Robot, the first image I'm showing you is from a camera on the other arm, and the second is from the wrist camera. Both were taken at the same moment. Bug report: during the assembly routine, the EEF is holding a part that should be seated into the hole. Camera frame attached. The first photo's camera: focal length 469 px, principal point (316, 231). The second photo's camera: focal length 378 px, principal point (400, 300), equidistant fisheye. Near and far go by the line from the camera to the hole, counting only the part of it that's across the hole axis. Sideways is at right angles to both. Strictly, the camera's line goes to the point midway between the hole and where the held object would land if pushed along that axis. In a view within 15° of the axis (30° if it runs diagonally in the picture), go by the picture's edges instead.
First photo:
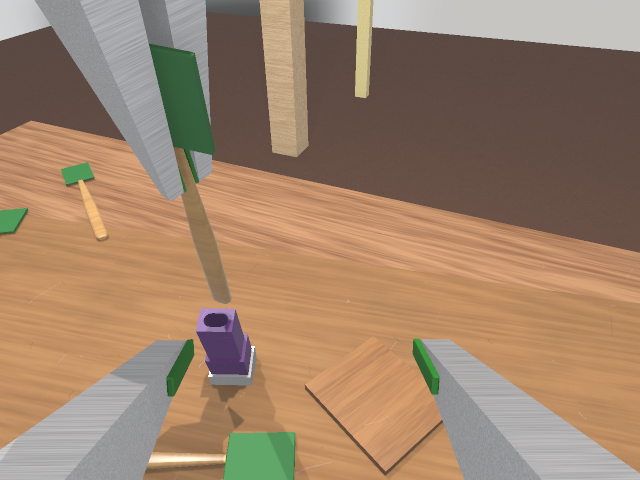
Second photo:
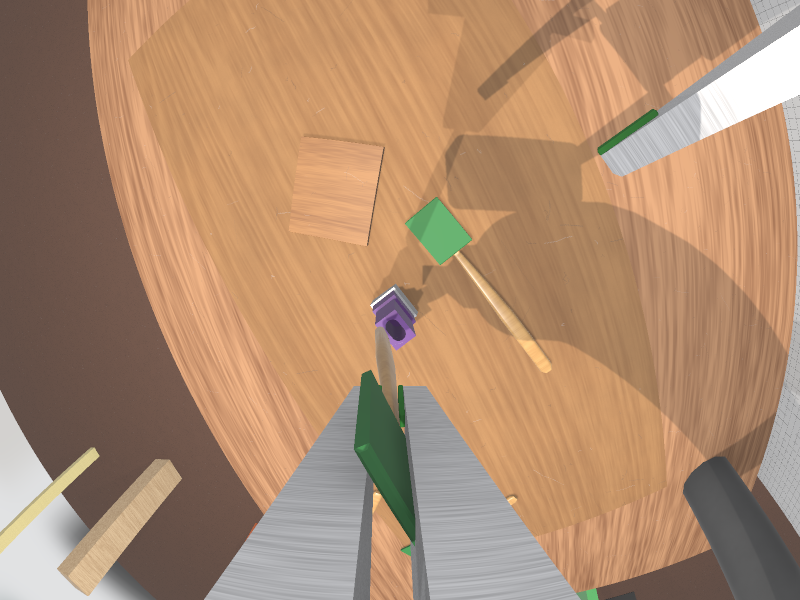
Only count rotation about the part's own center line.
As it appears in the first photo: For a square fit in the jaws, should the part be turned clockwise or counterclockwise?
Clockwise

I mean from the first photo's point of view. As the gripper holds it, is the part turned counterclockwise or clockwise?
Counterclockwise

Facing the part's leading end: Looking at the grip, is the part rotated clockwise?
Yes

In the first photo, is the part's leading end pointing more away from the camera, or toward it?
Away
